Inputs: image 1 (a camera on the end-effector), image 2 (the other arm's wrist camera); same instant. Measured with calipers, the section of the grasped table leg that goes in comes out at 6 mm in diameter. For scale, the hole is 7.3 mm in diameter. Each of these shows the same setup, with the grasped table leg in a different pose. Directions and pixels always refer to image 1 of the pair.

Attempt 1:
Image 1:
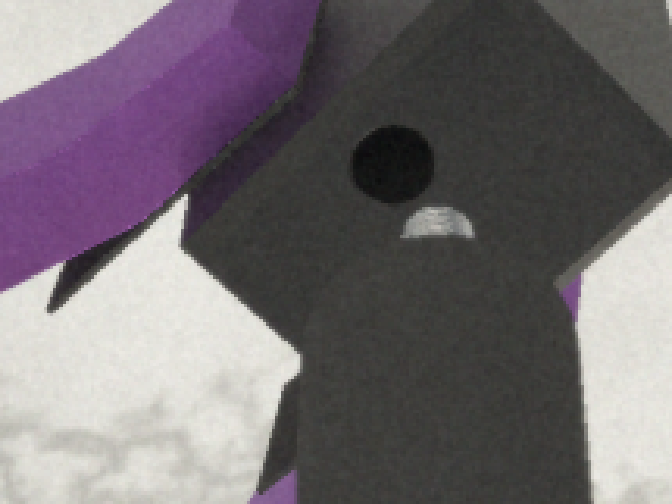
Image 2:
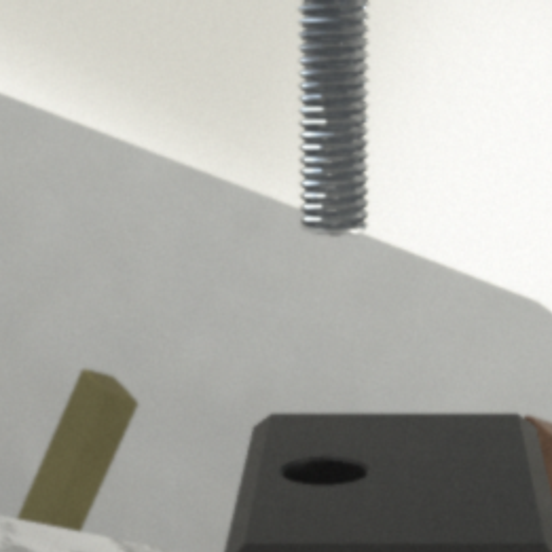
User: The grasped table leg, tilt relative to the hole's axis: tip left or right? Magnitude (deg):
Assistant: 0°

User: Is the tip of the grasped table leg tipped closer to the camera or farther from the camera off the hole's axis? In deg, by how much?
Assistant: Closer, 1°

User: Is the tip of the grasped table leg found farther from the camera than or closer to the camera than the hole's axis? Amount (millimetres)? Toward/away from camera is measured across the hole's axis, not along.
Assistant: Closer, 2 mm

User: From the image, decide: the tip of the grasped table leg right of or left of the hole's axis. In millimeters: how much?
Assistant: Right, 4 mm
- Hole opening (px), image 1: (393, 166)
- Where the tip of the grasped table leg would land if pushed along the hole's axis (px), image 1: (437, 141)
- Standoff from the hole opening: 20 mm

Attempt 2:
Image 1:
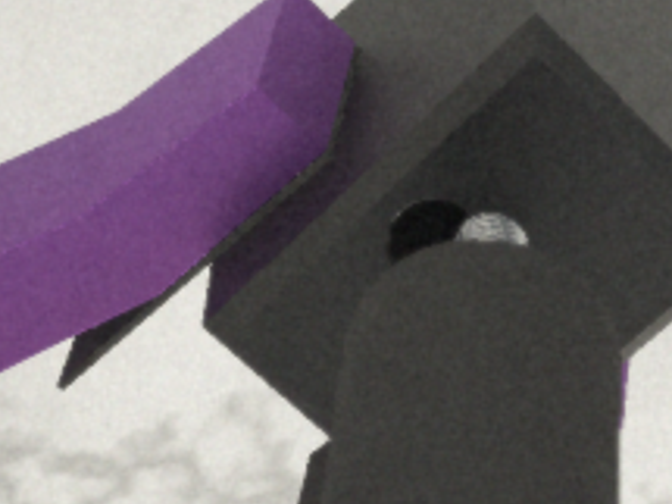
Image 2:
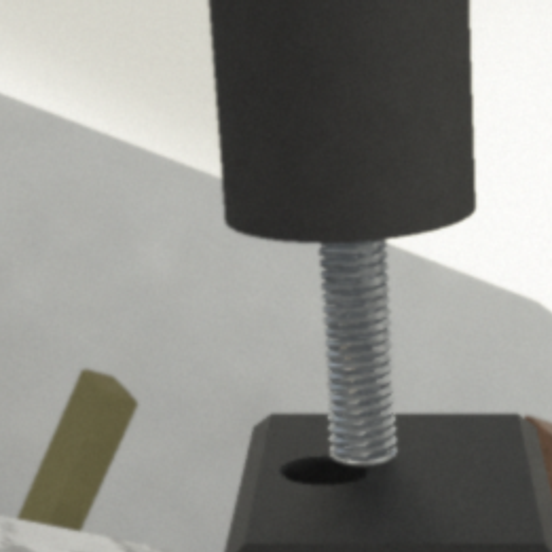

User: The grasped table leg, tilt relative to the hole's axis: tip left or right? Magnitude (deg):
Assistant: Right, 3°

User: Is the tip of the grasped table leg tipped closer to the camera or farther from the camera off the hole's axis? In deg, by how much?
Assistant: 0°

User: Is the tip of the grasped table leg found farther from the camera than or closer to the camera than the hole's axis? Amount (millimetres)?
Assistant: 0 mm

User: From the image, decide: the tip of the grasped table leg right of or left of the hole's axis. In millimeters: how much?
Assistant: Right, 5 mm
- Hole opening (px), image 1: (433, 243)
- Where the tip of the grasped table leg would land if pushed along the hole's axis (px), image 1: (491, 243)
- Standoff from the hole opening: 0 mm

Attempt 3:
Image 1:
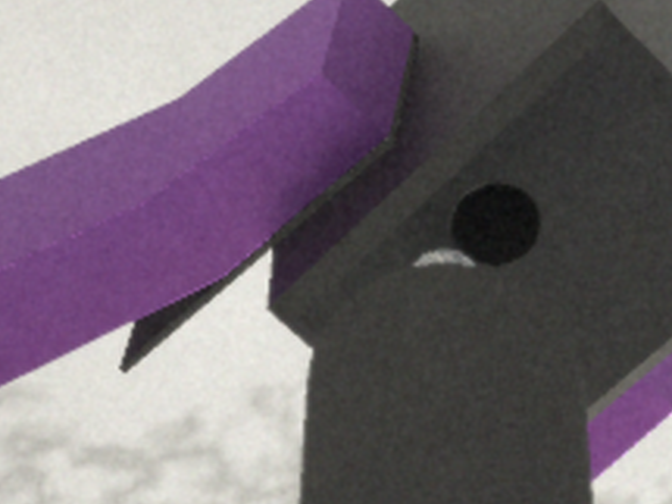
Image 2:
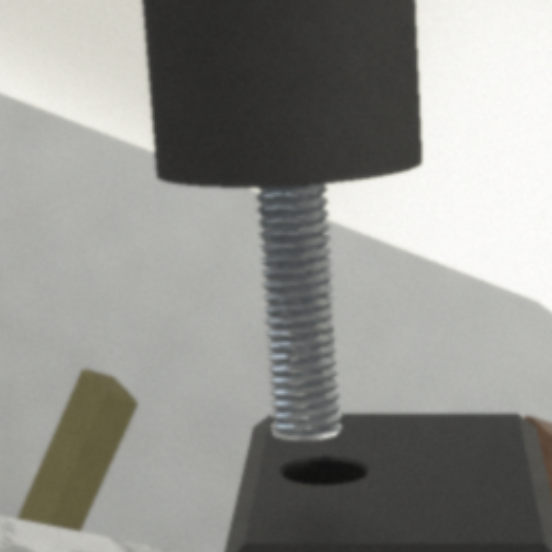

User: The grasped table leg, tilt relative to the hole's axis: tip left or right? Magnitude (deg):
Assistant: 0°

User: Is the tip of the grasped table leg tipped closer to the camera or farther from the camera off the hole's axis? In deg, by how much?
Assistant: Farther, 3°

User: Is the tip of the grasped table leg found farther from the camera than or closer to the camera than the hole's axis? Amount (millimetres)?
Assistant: Farther, 2 mm

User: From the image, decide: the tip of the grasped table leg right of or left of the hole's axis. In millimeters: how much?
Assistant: Left, 4 mm
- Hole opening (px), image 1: (495, 226)
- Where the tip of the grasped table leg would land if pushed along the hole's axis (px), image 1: (443, 255)
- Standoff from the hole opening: 5 mm

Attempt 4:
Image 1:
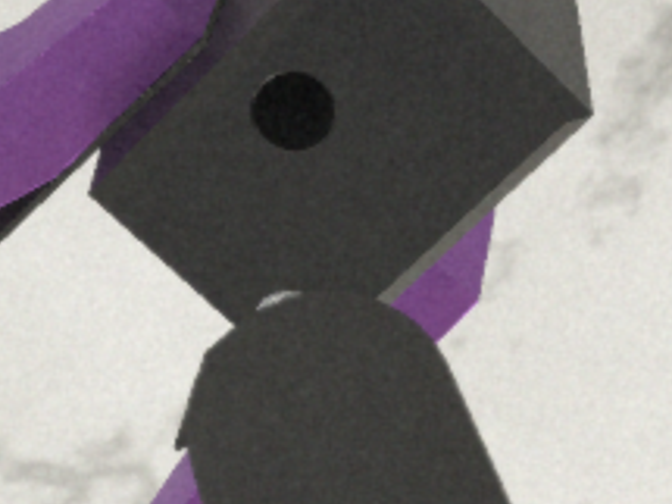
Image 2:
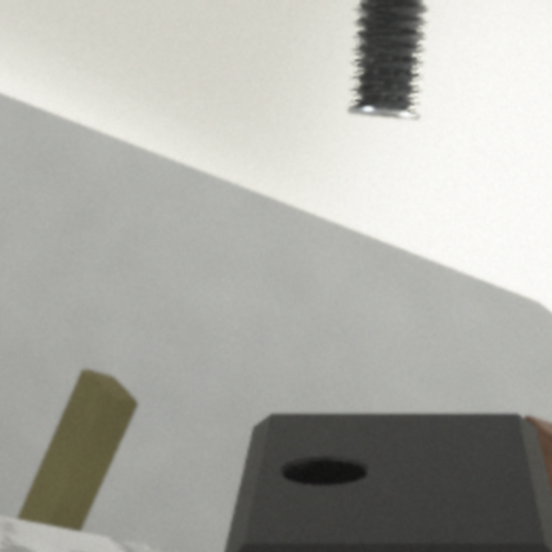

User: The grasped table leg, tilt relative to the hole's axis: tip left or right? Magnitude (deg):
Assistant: Left, 9°

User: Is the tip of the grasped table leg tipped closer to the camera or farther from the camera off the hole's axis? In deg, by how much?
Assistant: Farther, 5°

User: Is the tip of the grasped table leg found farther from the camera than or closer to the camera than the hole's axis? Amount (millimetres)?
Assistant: Farther, 7 mm

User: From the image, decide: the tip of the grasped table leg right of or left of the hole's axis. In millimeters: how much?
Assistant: Right, 1 mm
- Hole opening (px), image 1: (293, 113)
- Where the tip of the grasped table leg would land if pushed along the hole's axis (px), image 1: (300, 186)
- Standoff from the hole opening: 30 mm
